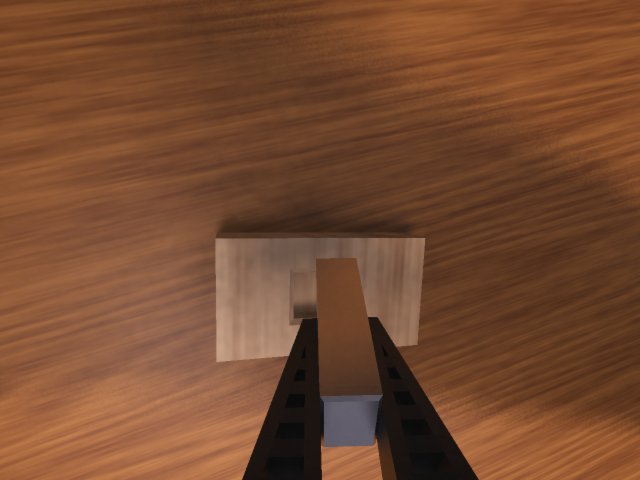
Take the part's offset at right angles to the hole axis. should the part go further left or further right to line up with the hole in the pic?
further left
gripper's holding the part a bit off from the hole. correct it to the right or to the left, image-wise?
to the left
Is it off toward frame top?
Yes
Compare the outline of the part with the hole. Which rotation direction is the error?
Counterclockwise
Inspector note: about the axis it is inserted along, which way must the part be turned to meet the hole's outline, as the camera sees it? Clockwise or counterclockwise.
clockwise
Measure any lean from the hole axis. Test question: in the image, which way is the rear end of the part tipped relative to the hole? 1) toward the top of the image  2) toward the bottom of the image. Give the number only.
2
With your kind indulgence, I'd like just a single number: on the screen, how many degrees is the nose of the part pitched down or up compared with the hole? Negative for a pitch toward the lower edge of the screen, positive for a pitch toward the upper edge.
+23.6°
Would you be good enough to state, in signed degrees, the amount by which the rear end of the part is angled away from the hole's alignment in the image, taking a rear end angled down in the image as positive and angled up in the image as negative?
+23.6°
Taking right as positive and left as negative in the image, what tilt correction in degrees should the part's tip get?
-11.4°
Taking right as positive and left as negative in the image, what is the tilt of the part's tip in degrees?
11.4°
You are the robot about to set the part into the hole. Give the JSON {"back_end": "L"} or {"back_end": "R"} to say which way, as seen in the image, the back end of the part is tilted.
{"back_end": "L"}
